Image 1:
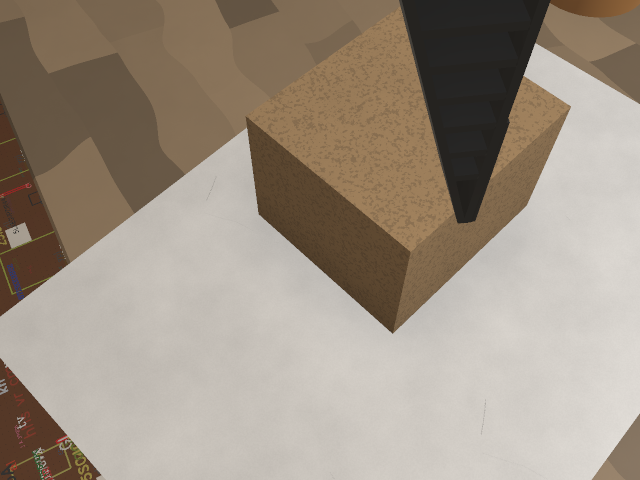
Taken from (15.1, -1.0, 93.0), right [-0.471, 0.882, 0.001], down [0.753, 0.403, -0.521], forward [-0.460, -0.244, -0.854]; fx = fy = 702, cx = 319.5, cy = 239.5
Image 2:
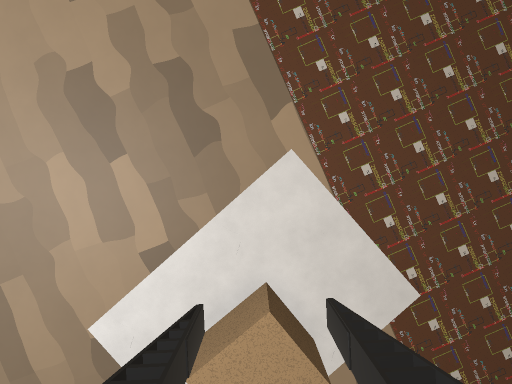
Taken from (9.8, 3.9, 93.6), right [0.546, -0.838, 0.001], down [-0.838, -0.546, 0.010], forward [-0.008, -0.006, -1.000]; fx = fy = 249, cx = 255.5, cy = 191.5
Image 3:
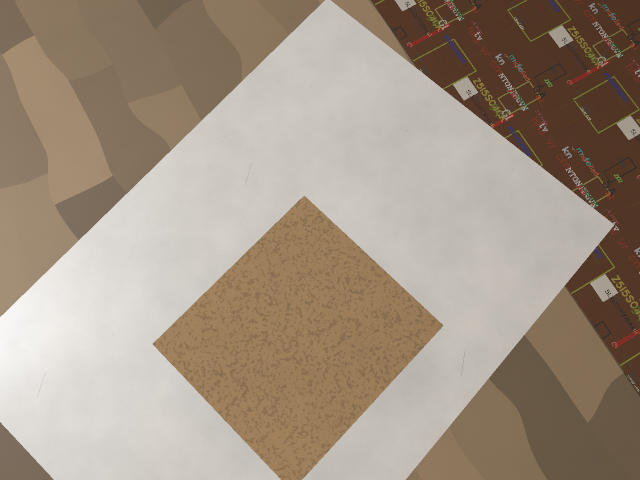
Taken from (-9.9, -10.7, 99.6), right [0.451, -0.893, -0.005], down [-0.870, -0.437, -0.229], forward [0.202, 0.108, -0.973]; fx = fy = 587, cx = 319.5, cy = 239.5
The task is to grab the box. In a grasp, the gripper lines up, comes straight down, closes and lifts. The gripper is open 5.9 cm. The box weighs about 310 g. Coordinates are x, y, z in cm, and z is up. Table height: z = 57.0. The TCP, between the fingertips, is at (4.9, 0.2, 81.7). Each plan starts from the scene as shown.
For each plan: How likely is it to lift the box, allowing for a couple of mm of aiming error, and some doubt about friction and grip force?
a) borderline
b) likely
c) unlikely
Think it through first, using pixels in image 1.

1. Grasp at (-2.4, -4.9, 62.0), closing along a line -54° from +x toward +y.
Open fingertips: (355, 274) and (470, 261)
Their height above the table: 5.0 cm
Way in: clear.
The fingers overlap it by 4.0 cm from their tips.
They meet a corner or a slope.
That's too steep for friction to hold.
Answer: c

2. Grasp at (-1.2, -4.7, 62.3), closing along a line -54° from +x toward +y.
Open fingertips: (348, 292) and (466, 278)
Their height above the table: 5.3 cm
Way in: clear.
The fingers overlap it by 3.7 cm from their tips.
They meet a corner or a slope.
That's too steep for friction to hold.
Answer: c
